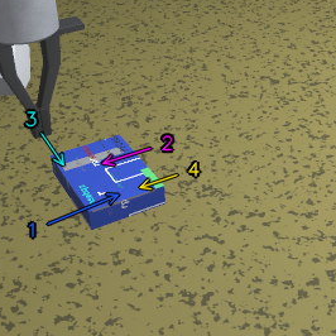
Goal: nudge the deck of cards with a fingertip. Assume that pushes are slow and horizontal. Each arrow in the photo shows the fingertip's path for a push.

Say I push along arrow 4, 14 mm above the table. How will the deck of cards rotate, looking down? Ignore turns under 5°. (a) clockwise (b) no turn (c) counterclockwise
a
